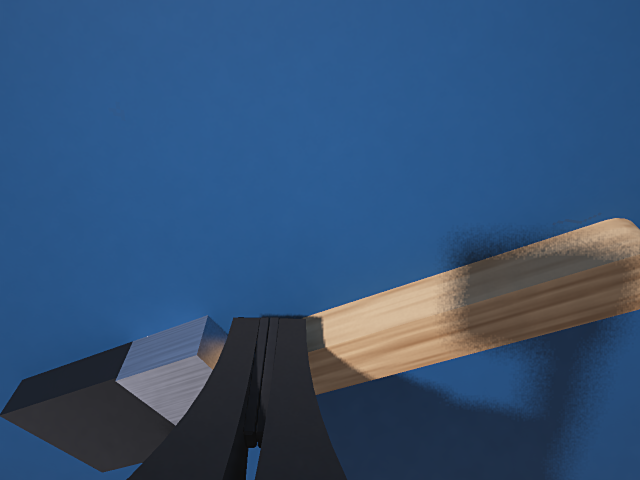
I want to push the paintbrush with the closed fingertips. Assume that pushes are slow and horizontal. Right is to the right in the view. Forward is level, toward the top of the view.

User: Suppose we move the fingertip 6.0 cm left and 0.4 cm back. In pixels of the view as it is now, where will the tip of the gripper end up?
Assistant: (34, 335)

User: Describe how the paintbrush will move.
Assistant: It slides along with almost no turn.

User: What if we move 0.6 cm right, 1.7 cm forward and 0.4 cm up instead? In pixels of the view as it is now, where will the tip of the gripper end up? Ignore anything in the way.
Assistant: (289, 287)

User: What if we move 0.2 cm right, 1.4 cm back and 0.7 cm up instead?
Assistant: (279, 382)

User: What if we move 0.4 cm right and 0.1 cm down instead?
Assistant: (287, 320)
